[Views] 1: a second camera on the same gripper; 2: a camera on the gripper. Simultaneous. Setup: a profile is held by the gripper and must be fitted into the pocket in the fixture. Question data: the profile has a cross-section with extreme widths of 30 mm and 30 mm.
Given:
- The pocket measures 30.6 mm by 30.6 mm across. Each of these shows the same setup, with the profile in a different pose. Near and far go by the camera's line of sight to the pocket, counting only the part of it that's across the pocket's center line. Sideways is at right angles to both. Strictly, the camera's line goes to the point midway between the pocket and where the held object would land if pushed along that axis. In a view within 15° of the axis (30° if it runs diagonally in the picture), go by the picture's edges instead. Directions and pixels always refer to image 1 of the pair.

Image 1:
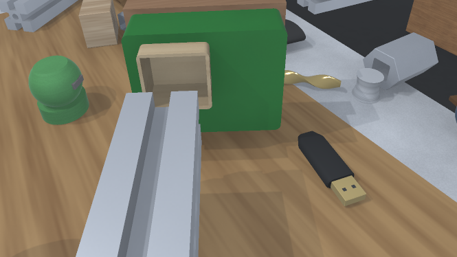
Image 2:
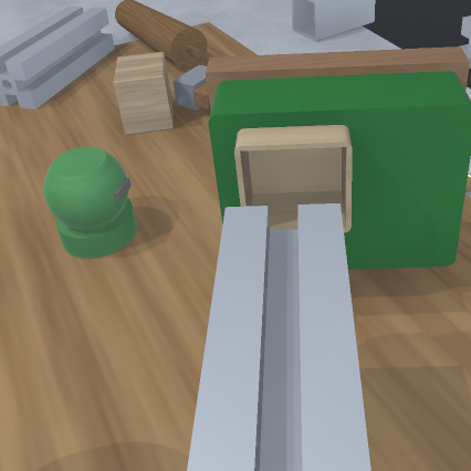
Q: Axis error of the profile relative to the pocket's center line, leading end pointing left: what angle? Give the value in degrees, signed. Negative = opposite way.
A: 0.2
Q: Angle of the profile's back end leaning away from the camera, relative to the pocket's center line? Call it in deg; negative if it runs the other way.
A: 0.1
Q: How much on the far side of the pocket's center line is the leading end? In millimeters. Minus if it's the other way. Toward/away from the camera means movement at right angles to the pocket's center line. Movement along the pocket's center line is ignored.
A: 3.9
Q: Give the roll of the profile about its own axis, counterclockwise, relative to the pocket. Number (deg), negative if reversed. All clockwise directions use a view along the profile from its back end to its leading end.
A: -0.3
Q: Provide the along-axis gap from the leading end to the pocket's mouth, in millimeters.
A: 21.1 mm

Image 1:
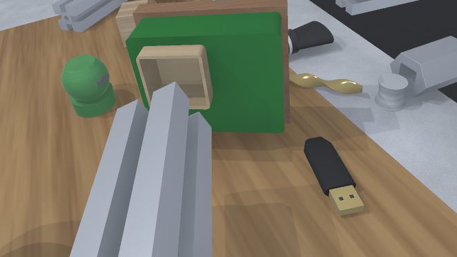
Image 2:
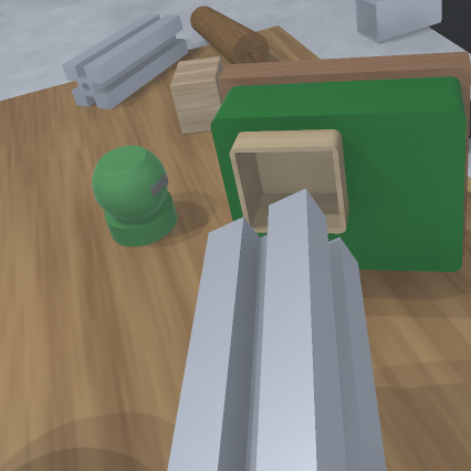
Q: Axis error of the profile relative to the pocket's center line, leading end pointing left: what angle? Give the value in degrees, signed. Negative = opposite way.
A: 9.0
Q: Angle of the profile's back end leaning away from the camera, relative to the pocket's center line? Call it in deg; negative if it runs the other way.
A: -3.9
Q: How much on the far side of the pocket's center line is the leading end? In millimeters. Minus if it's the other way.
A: -4.0
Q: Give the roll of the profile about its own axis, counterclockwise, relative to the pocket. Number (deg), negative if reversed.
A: 22.1
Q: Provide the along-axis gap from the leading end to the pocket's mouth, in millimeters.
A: 28.6 mm

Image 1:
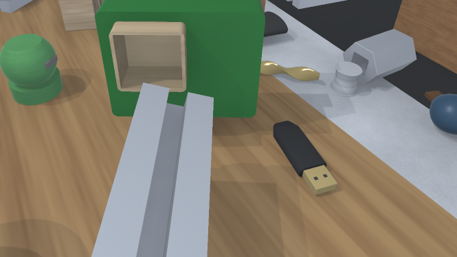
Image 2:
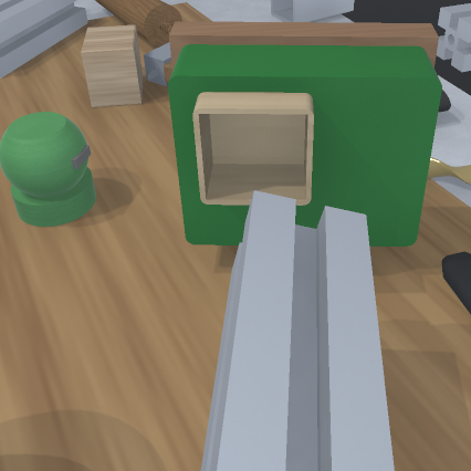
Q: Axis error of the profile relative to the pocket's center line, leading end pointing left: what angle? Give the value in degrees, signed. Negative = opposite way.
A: -1.5
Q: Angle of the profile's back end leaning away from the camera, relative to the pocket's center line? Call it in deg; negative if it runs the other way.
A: 2.0
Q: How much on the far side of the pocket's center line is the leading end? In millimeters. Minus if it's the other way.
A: 9.4
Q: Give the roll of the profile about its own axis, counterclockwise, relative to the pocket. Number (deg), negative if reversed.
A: -13.7
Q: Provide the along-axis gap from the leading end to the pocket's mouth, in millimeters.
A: 22.7 mm

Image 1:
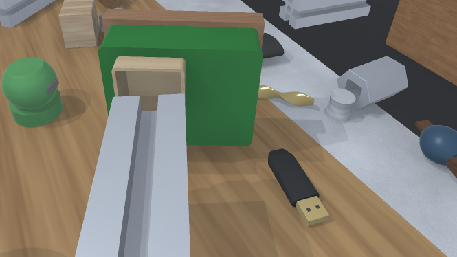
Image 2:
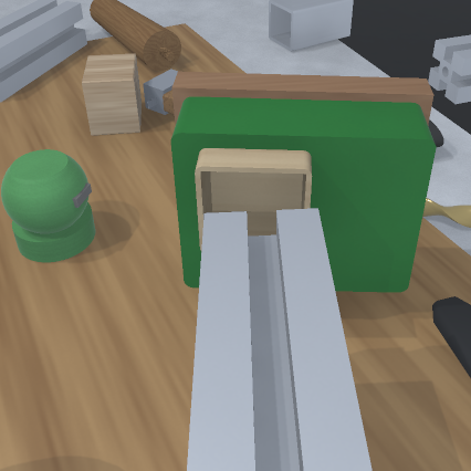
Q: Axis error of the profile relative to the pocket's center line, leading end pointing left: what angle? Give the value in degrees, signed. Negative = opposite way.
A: 4.2
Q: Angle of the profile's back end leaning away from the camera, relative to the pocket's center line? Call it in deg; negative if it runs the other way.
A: -2.9
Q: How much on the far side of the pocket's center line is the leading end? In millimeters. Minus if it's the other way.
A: -1.5
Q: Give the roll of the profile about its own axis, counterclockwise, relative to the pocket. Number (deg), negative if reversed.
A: 1.3
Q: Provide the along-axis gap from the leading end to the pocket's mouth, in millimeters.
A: 18.5 mm

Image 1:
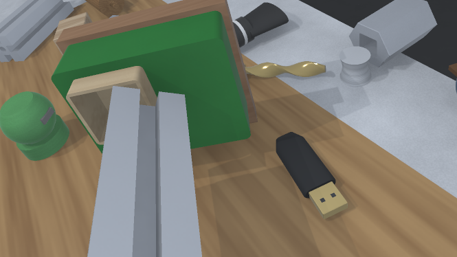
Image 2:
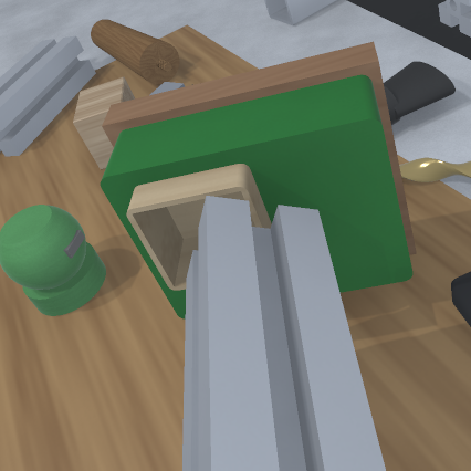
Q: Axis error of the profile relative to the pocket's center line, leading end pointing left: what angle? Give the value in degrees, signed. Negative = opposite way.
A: 6.0
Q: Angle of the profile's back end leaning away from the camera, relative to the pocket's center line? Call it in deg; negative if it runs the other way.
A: -4.1
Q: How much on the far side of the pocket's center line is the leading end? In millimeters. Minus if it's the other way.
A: -5.6
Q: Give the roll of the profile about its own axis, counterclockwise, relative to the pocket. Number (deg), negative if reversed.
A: -30.2
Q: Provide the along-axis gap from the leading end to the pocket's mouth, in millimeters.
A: 3.1 mm

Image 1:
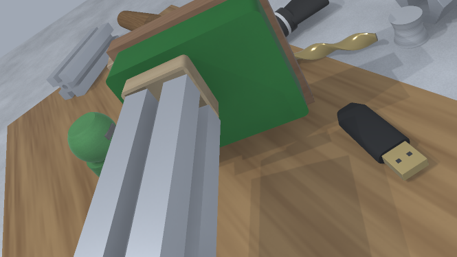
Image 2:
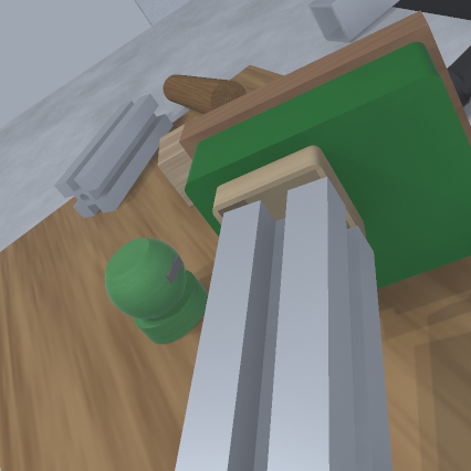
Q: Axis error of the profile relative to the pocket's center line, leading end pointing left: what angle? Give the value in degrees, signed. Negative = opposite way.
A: -1.0
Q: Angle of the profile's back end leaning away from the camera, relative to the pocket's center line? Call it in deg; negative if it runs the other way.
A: 6.4
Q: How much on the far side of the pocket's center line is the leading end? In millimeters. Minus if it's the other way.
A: -5.8
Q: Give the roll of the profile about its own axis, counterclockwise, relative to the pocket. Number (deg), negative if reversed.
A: -0.7
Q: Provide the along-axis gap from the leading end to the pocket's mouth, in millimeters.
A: 8.0 mm
